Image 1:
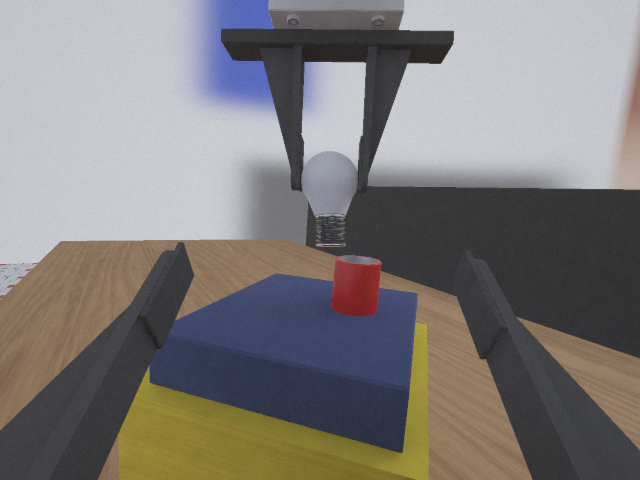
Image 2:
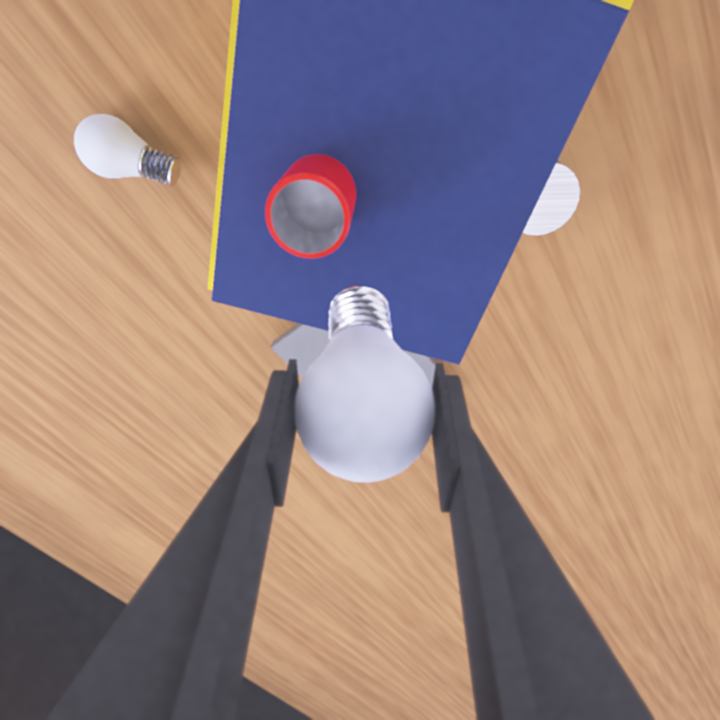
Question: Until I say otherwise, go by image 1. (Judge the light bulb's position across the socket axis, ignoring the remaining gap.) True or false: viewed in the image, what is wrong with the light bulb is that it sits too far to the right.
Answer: False
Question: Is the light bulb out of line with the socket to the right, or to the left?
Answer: left
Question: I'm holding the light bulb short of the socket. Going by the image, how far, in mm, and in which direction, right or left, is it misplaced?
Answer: 12 mm, left
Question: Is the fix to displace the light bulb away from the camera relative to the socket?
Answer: No
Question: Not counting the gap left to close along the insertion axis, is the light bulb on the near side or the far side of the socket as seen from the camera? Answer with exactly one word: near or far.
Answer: far
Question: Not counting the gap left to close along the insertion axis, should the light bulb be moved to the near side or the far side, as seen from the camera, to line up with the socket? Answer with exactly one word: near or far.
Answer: near
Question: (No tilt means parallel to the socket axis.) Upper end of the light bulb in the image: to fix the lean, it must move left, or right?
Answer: right
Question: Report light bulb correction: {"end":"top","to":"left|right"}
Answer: {"end":"top","to":"right"}
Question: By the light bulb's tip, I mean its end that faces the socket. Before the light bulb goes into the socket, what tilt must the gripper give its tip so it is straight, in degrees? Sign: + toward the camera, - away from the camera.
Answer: -11°
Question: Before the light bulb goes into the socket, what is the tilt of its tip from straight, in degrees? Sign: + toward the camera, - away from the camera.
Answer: +11°
